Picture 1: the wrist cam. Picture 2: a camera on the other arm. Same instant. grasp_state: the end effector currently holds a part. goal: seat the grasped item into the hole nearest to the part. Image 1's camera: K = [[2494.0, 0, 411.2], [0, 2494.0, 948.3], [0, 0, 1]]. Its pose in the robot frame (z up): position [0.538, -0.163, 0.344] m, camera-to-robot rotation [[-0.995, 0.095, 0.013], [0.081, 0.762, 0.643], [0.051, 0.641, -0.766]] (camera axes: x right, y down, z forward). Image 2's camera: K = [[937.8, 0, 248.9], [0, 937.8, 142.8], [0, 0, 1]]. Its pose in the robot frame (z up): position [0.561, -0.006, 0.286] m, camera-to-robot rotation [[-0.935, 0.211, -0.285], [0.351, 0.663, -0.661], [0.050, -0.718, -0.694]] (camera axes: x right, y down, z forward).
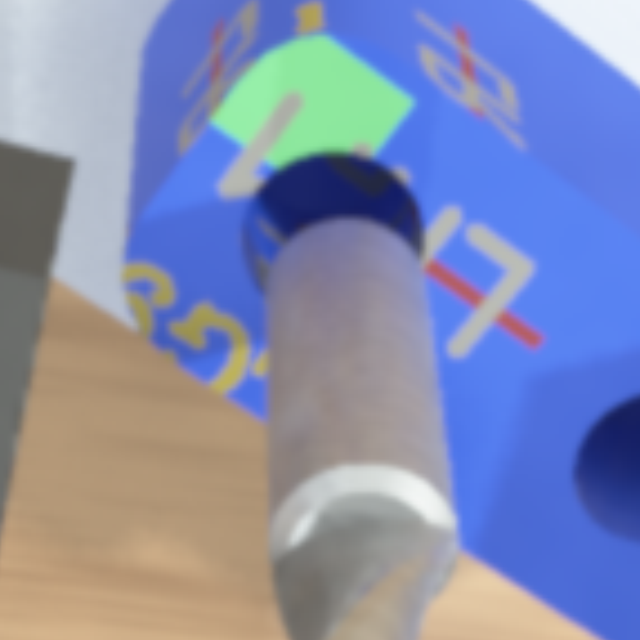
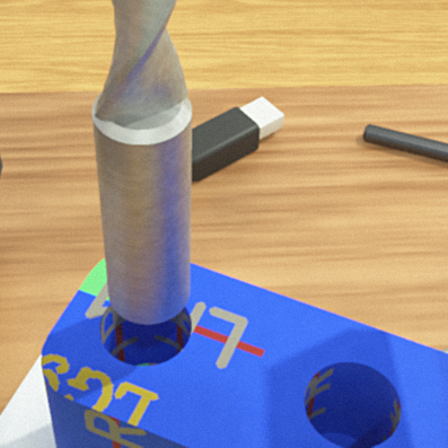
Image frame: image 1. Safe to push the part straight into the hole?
Yes. It's lined up and straight, so push it straight in.
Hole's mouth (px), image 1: [333, 240]
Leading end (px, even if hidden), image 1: [345, 289]
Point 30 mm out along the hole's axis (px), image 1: [345, 437]
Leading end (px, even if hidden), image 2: [149, 295]
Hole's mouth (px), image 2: [145, 326]
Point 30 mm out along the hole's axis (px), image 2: [139, 187]
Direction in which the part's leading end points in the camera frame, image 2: [-0.05, 0.72, 0.70]
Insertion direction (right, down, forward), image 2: [-0.05, 0.72, 0.69]
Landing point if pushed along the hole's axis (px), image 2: [150, 327]
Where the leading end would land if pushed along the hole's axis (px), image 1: [342, 243]
